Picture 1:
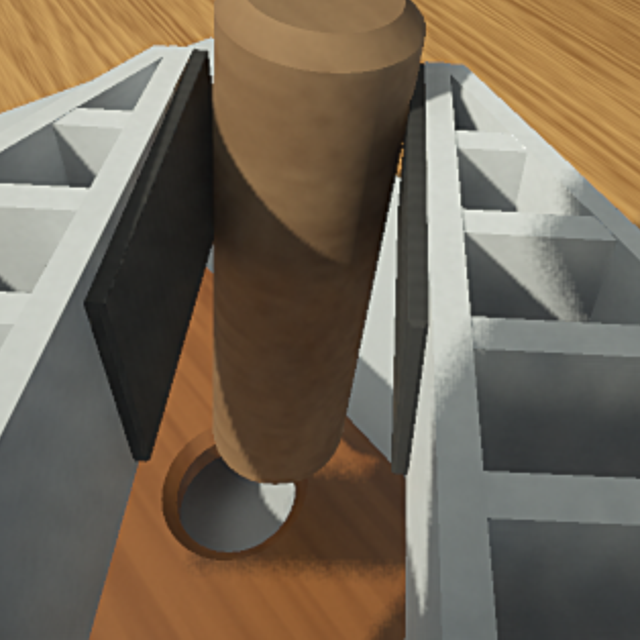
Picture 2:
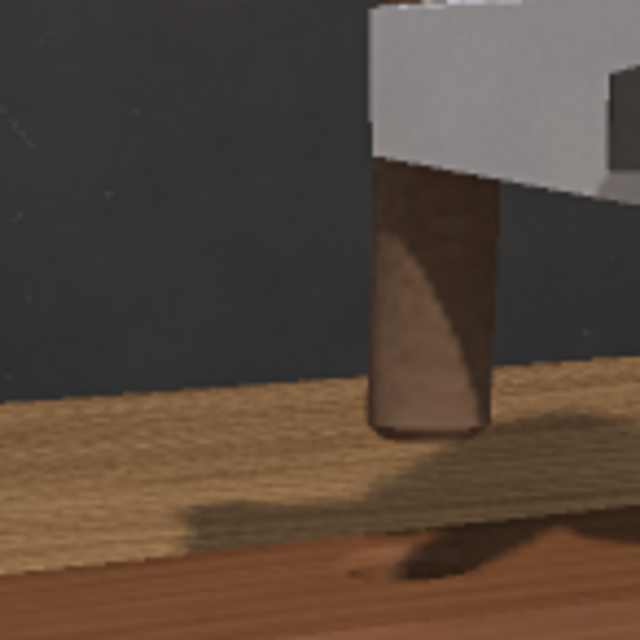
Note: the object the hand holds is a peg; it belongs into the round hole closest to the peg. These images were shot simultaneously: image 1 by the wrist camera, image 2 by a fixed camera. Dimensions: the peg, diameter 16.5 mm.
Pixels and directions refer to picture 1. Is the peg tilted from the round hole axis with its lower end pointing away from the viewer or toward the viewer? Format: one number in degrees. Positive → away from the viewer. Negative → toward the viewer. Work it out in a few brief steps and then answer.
If it were straight, the peg would be seen about 31° from end-on
It's seen about 30° from end-on
Its top leans 31 - 30 = 1° toward the viewer, so its lower end points away from the viewer
Answer: 1

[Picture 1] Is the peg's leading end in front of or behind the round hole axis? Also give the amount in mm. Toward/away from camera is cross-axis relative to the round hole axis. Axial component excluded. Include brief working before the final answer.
Picture 1: lower end at [278, 429], round hole at [235, 485]
Picture 2: lower end at [427, 437], round hole at [405, 563]
Let g be the gap along the axis, d the offset away from picture 1's camera, and s the offset to the right in picture 1
s ≈ 6.4 mm
In picture 1 it looks 5.2 mm out along the axis: 0.46 g + 0.88 d - 0.05 s = 5.2
In picture 2 it looks 16.6 mm out along the axis: 0.97 g + 0.04 d + 0.23 s = 16.6
Solving: g = 15.7 mm, d = -1.9 mm
Answer: 1.9 mm in front
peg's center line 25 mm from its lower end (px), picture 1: [291, 307]
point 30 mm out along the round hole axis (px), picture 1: [216, 359]
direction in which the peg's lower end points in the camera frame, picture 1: [-0.16, 0.76, 0.63]
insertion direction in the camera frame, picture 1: [-0.06, 0.77, 0.63]
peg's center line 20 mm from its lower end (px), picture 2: [433, 283]
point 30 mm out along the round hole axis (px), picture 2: [403, 337]
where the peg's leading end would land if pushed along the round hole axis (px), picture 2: [428, 552]
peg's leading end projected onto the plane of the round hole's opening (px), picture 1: [282, 488]
